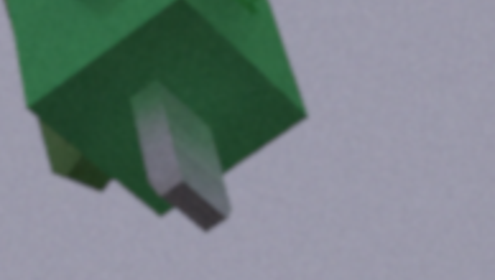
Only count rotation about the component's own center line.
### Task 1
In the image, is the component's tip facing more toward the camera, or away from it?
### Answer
Toward
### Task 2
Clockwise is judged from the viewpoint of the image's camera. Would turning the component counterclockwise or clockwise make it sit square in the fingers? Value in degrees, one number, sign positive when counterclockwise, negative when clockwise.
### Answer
17
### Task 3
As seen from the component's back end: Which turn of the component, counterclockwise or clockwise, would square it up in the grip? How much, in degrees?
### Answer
17 degrees clockwise
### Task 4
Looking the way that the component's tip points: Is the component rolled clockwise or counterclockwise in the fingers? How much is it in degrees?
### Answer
17 degrees counterclockwise
